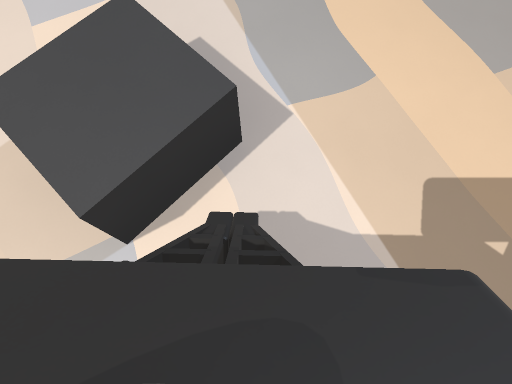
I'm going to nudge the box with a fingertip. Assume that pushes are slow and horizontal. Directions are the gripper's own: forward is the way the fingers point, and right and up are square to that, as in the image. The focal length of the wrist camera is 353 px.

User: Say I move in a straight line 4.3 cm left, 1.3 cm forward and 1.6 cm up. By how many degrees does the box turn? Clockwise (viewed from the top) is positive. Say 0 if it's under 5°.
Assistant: 20

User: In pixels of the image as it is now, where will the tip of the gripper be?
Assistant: (122, 167)

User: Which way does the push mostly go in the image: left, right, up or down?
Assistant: left
